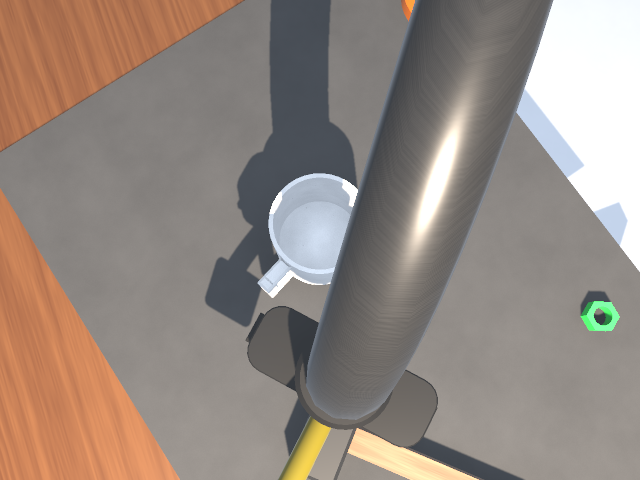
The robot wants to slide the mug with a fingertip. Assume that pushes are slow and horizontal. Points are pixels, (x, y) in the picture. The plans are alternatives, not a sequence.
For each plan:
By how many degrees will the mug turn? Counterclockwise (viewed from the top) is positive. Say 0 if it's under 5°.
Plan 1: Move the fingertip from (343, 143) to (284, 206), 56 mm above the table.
38
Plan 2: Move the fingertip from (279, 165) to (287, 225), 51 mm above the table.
31
